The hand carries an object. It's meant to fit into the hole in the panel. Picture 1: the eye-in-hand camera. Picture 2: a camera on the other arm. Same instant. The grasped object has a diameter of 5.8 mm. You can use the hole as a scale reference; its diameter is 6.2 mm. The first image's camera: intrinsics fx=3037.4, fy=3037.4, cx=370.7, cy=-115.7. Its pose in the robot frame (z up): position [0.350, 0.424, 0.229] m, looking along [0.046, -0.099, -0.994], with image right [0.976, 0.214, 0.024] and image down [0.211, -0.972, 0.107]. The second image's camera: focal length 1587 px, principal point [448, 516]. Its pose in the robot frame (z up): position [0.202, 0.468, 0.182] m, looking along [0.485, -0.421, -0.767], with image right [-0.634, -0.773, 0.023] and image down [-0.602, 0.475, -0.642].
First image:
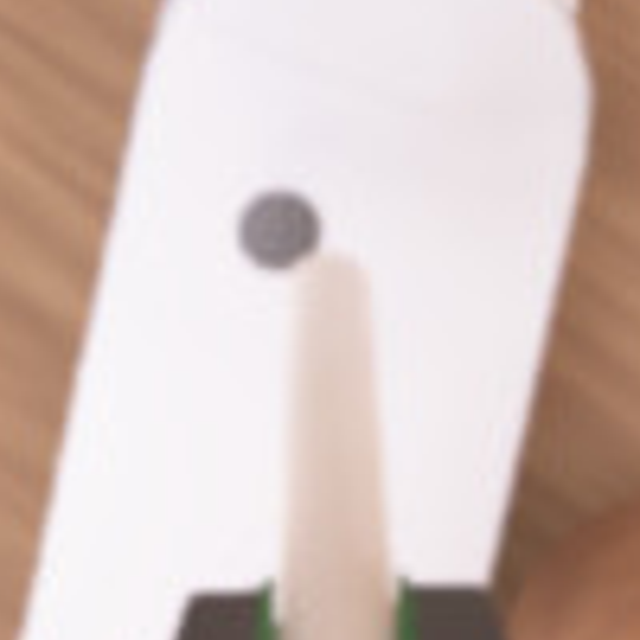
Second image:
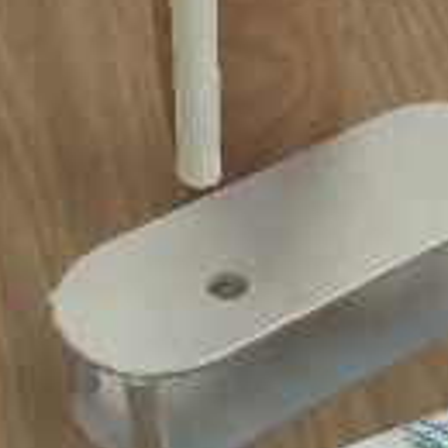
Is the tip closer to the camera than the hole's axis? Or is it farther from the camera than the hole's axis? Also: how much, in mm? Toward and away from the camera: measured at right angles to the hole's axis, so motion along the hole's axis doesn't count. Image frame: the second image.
farther, 2.4 mm
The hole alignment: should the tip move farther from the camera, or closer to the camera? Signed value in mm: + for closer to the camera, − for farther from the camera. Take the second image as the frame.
2.4
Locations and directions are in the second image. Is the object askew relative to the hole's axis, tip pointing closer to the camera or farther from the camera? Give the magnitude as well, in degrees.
closer, 4°
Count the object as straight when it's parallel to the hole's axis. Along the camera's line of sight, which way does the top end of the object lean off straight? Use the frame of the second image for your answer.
Away from the camera
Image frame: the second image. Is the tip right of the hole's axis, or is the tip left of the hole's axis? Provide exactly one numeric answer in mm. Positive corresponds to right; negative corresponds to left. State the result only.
-2.3
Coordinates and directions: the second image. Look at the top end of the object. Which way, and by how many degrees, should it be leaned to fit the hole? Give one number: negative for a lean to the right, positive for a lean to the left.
+4°
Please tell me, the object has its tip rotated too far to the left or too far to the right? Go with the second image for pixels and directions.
Too far to the left.
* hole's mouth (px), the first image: [279, 231]
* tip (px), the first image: [329, 295]
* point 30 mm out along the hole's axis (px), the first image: [276, 342]
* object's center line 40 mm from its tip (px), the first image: [335, 561]
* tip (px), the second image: [199, 175]
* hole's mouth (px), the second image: [227, 286]
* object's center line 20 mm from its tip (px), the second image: [195, 46]
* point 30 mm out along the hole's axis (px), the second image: [209, 118]
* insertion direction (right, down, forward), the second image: [-0.02, 0.64, 0.77]
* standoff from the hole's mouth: 18.8 mm
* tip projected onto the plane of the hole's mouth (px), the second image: [211, 277]
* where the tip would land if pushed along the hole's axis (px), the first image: [326, 230]
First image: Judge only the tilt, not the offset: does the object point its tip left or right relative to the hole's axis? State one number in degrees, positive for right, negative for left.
0
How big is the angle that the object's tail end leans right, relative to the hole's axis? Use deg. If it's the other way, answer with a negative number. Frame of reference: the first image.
0
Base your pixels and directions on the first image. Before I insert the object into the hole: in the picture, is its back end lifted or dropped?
Dropped
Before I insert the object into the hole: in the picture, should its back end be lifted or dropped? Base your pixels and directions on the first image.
Lifted
